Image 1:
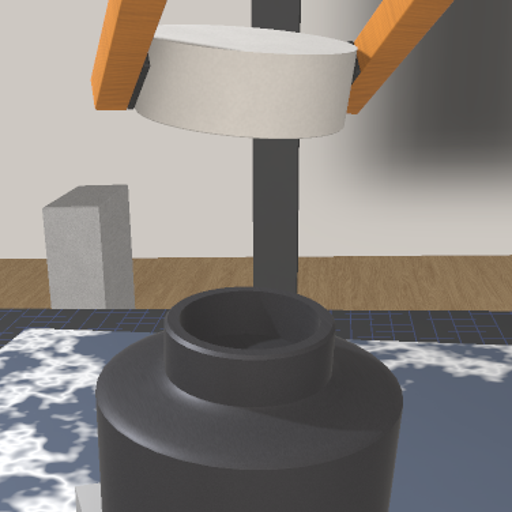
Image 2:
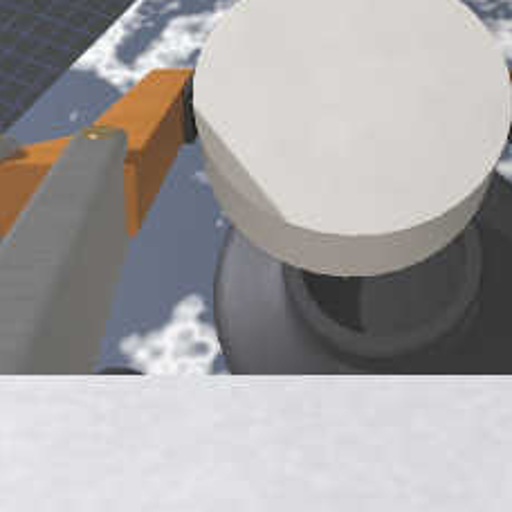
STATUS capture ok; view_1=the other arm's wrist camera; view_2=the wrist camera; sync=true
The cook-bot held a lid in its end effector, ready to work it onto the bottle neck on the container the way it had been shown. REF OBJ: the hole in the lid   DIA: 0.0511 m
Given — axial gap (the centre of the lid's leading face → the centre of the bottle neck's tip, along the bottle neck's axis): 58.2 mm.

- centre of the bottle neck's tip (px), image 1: (249, 318)
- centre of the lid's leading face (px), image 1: (238, 115)
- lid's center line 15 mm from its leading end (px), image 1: (245, 54)
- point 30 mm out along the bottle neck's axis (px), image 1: (253, 218)
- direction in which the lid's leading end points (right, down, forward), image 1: [-0.06, 0.88, 0.47]
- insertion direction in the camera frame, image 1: [0.03, 0.87, 0.49]
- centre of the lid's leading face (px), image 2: (347, 138)
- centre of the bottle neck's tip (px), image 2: (381, 252)
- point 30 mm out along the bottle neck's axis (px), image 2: (378, 201)
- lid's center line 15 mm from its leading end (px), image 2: (351, 97)
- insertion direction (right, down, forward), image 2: [0.10, 0.54, 0.84]
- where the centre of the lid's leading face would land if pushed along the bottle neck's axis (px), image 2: (361, 251)
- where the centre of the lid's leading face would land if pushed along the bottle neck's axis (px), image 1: (232, 320)

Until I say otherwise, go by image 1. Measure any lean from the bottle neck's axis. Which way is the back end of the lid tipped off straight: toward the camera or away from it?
The back end is tipped away from the camera.

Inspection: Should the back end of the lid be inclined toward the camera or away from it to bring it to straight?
The back end should be inclined 2° toward the camera.

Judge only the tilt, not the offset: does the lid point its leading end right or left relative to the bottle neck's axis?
left

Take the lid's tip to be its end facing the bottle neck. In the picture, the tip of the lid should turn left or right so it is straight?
right

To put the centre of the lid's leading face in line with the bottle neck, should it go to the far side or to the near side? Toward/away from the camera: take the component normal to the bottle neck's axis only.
far side

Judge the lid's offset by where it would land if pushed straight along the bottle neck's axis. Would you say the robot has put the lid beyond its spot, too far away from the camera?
No

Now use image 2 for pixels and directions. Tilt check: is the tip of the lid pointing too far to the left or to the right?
left

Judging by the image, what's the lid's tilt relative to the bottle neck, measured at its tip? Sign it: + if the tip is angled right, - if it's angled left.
-5°
